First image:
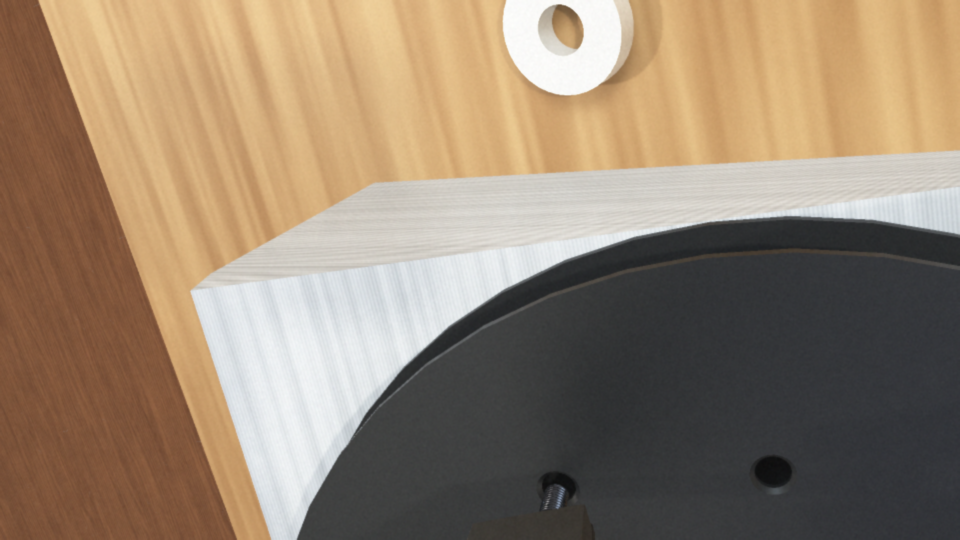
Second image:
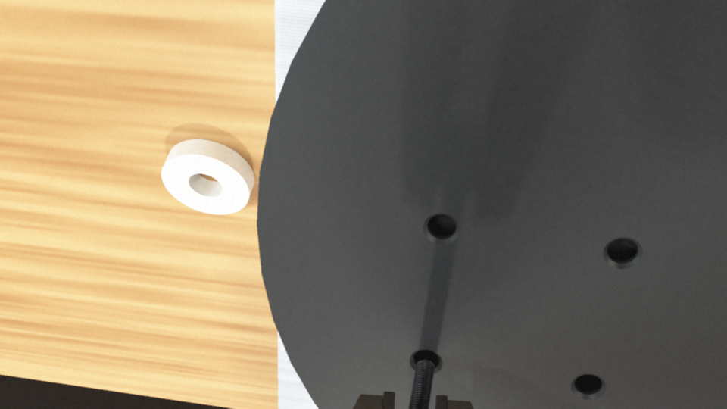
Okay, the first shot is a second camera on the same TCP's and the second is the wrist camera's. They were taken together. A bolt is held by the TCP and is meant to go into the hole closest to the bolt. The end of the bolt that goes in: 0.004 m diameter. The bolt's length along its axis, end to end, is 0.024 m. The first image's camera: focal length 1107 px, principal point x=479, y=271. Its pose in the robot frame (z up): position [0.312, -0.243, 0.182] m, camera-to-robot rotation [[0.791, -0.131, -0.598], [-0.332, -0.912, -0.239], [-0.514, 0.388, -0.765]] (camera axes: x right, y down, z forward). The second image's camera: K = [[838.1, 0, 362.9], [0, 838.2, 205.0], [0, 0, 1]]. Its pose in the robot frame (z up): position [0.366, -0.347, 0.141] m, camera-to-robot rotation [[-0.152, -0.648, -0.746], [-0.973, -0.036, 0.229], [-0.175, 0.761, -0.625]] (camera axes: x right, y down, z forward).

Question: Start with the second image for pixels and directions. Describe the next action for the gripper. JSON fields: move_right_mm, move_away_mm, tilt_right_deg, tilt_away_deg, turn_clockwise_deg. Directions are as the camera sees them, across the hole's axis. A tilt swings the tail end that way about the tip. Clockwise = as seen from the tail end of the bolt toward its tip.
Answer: {"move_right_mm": 0.0, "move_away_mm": 0.0, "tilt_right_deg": 0, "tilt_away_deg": 0, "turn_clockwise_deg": 0}

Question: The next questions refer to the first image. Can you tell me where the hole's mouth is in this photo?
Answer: x=558, y=490

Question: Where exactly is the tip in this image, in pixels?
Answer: x=556, y=494

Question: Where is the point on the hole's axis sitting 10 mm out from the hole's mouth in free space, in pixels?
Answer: x=547, y=526

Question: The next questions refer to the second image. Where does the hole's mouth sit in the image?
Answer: x=426, y=362

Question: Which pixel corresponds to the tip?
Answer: x=425, y=366

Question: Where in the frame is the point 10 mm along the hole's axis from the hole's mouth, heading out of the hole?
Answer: x=420, y=395

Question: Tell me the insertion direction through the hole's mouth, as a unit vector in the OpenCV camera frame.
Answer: [0.17, -0.51, 0.84]

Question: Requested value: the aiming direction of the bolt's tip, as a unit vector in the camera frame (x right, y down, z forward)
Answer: [0.17, -0.51, 0.84]

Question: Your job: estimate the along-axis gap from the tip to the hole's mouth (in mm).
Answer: 1.3 mm

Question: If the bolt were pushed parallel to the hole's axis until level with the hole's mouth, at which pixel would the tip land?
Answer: x=426, y=362

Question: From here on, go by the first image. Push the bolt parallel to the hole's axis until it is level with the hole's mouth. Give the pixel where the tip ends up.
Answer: x=558, y=490
